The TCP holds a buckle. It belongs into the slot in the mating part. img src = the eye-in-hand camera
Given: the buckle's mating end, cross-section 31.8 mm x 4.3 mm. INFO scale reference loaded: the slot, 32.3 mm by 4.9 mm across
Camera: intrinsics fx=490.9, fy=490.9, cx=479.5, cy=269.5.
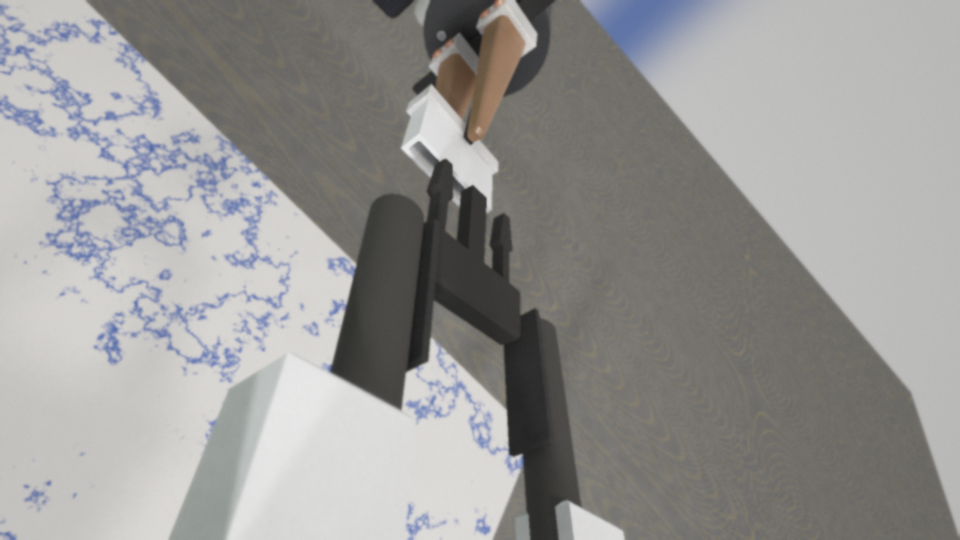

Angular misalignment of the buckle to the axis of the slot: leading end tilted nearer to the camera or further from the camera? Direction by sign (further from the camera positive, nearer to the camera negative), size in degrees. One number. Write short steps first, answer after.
Leading end at (474, 193)
30 mm back along its center line: (468, 278)
If it were straight, that would be at (469, 262)
The difference has a component of 16.9 px further from the camera
At about 3.12 px/mm, that's 16.9 / 3.12 = 5.4 mm
Its rear end leans asin(5.4 / 30) = 10° that way, so its leading end points nearer to the camera
So: -10
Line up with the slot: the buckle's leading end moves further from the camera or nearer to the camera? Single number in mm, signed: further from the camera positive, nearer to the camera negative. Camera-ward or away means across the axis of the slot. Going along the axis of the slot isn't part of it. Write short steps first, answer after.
Leading end at (474, 193), slot at (448, 180)
Gap along the axis ≈ 19.4 mm
Pushed straight in, it lands at (476, 159)
Its miss has a component of 24.2 px nearer to the camera
Scale that way ≈ 2.78 px/mm
Offset = 24.2 / 2.78 = 8.7 mm
So: 8.7
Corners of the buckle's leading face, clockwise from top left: (433, 165), (445, 157), (510, 218), (498, 224)
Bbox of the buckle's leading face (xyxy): [433, 157, 510, 224]
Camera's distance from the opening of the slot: 16.1 cm
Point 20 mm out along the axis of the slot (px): (442, 216)
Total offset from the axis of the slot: 11.9 mm
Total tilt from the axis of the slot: 10°
